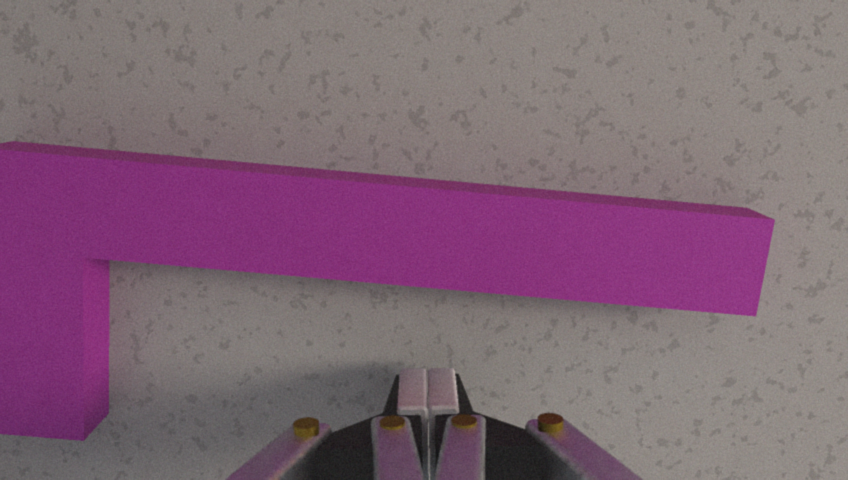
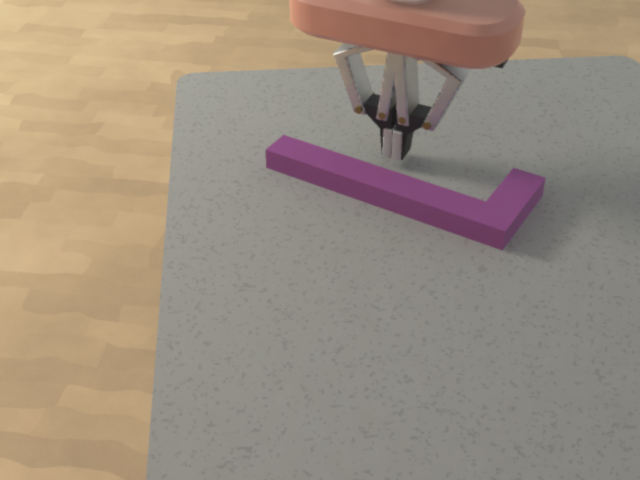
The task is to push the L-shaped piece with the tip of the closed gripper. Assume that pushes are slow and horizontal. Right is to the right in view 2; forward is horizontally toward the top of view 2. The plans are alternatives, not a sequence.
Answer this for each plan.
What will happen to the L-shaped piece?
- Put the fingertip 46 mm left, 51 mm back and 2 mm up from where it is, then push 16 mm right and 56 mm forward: It slides, and turns clockwise by about 25° (seen from above).
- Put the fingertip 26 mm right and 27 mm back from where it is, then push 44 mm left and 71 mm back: It slides, and turns clockwise by about 35° (seen from above).
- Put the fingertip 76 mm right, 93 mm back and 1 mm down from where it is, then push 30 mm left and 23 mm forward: It slides along with almost no turn.
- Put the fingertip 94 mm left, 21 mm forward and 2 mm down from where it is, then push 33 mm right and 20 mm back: It slides along with almost no turn.
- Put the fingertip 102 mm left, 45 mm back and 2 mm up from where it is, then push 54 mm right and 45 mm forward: It slides, and turns clockwise by about 15° (seen from above).
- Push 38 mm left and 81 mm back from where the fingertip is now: It slides, and turns counterclockwise by about 45° (seen from above).
